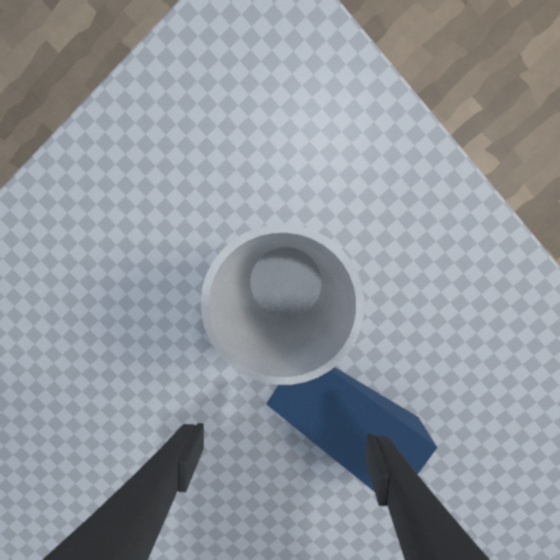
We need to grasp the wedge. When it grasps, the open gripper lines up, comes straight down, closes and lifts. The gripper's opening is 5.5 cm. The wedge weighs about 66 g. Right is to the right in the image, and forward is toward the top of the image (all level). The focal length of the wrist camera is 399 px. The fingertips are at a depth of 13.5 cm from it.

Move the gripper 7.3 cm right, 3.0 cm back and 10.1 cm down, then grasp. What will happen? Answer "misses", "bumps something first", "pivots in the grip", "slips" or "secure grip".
bumps something first

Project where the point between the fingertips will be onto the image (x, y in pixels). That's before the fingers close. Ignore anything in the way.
(411, 397)

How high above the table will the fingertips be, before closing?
1.5 cm
